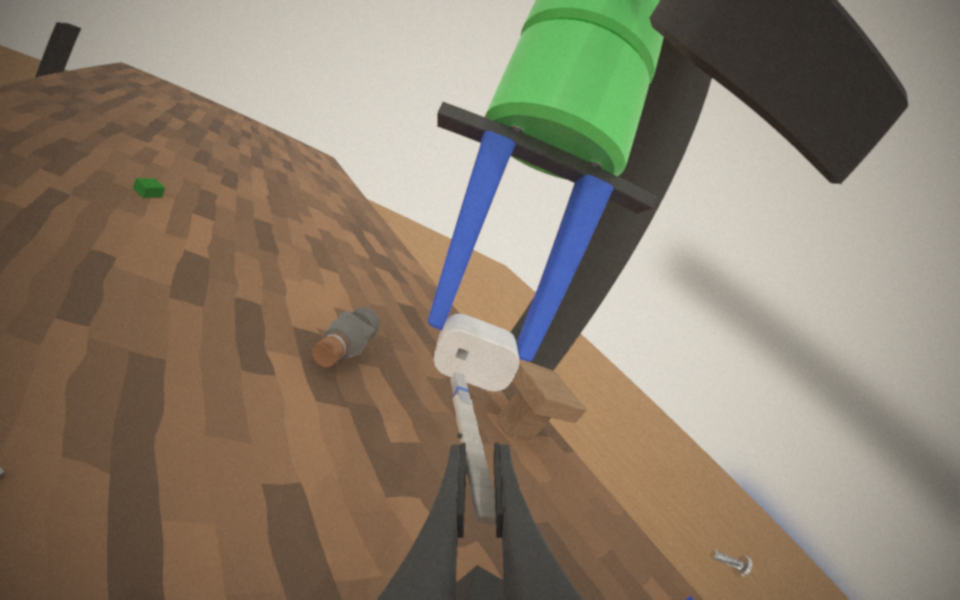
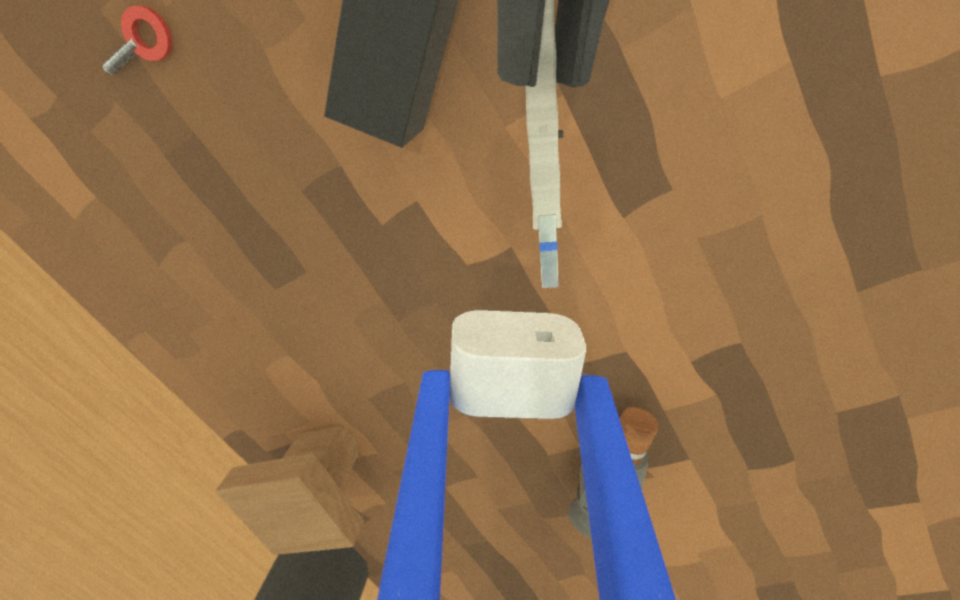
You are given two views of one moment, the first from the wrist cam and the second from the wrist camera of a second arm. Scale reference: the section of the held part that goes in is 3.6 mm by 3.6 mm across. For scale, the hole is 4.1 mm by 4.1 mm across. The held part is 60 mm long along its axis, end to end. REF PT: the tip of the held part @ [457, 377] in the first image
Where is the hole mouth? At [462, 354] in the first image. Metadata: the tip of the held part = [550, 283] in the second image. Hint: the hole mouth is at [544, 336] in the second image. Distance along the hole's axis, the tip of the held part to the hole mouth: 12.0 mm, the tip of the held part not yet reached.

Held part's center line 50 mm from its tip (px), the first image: [481, 488]
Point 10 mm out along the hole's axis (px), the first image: [460, 367]
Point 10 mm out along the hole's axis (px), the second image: [550, 298]
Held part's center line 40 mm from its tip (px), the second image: [540, 86]
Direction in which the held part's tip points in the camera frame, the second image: [0.11, 0.85, 0.51]
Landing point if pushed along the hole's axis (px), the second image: [543, 329]
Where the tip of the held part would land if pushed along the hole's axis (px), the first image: [459, 361]

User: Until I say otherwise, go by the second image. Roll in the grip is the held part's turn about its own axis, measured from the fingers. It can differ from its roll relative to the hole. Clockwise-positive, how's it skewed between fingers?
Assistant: +27.7°

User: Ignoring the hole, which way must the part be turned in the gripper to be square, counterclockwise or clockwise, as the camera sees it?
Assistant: It must be turned counterclockwise in the gripper.

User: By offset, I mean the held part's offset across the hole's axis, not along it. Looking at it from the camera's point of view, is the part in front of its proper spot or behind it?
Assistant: behind

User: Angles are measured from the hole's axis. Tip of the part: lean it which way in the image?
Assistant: Left

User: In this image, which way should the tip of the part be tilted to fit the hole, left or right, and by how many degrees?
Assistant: Left, 9.7 degrees

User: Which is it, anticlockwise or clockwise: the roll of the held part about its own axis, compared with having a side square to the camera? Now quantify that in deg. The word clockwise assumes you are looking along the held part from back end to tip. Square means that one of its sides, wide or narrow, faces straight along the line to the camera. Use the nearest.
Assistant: Anticlockwise, 1.1°

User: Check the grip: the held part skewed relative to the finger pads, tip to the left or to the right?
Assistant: Right

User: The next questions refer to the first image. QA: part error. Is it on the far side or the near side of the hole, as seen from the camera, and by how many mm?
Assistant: Far side, 2.8 mm

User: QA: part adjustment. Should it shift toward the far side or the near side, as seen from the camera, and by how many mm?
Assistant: Near side, 2.8 mm
